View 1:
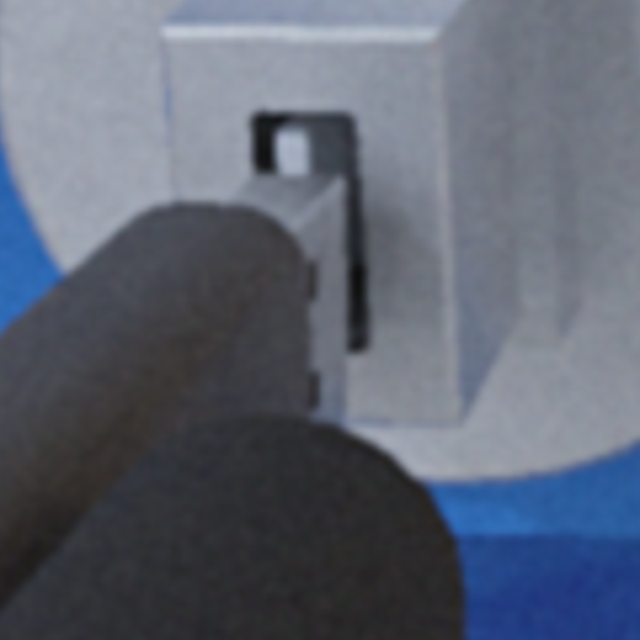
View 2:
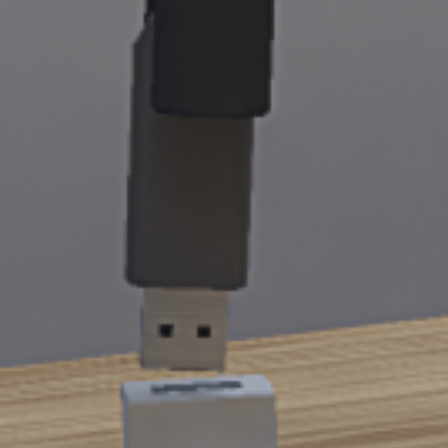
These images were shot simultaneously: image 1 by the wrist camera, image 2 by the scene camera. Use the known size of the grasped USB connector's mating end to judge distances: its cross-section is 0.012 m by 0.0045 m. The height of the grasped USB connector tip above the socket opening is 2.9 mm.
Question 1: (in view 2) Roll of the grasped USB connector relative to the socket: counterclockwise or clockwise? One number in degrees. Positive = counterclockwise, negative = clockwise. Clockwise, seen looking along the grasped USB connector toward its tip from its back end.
-1
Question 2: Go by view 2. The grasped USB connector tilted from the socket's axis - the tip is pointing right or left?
Left
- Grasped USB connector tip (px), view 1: (299, 294)
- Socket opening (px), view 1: (310, 233)
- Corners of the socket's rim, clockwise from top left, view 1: (247, 109), (357, 111), (372, 353), (265, 352)
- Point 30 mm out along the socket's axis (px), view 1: (72, 551)
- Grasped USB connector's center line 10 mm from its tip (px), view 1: (230, 371)
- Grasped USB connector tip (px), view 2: (182, 367)
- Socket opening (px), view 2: (196, 387)
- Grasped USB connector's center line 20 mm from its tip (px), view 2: (187, 228)
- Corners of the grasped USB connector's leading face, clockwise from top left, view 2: (138, 363), (223, 366), (226, 372), (140, 369)
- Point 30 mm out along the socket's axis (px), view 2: (184, 177)
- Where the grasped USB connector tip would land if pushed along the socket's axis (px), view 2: (183, 388)
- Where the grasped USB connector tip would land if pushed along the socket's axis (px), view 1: (318, 268)
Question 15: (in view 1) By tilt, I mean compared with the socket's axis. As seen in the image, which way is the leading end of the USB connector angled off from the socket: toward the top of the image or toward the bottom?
bottom
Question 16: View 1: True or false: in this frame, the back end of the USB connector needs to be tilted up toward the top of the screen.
False
